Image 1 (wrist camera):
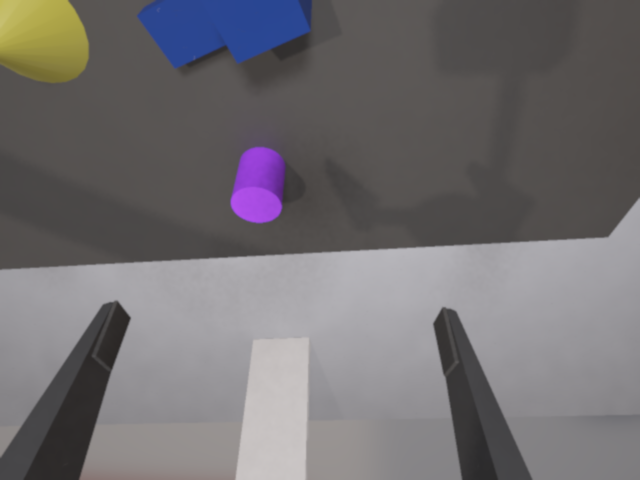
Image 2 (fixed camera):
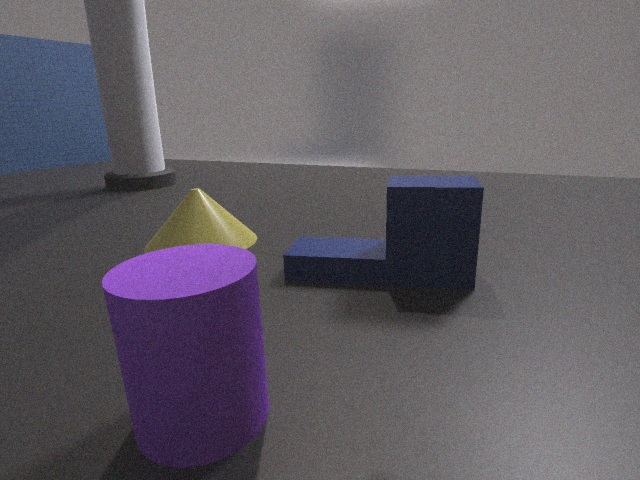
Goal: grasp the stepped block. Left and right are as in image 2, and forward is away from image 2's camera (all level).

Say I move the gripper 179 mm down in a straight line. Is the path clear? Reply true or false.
true
